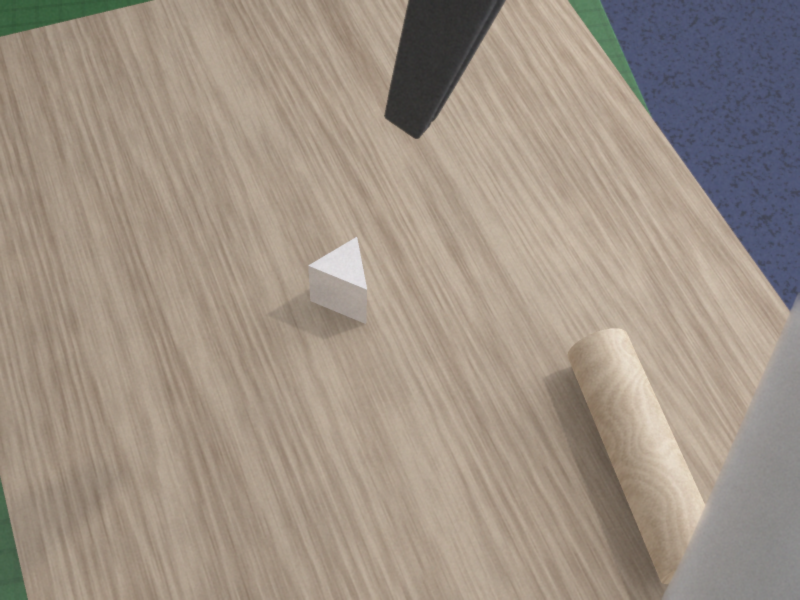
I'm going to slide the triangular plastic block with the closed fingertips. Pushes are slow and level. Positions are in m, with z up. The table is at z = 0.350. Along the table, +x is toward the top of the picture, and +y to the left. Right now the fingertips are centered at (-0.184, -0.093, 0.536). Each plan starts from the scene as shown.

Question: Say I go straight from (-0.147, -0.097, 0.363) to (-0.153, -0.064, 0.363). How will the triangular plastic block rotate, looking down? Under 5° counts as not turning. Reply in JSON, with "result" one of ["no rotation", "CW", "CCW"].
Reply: {"result": "CW"}

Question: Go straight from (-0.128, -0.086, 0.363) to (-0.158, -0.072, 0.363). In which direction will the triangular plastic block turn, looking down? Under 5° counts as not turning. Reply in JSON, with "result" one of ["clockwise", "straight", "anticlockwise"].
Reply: {"result": "clockwise"}

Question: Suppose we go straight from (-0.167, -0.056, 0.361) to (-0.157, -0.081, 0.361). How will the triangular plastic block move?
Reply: It slides, and turns counterclockwise by about 40° (seen from above).

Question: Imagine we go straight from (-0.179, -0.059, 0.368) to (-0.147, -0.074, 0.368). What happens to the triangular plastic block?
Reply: It slides, and turns counterclockwise by about 45° (seen from above).

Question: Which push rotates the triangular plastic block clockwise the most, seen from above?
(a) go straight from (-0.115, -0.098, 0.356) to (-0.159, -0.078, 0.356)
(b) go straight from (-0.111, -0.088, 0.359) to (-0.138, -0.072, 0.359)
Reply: (a)

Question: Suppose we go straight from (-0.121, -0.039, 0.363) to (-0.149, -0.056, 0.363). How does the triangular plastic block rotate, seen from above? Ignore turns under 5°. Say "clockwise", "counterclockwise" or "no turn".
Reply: counterclockwise

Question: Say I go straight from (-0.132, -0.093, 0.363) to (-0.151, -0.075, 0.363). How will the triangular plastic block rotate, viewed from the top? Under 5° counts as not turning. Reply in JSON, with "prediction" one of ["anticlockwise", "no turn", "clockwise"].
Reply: {"prediction": "clockwise"}
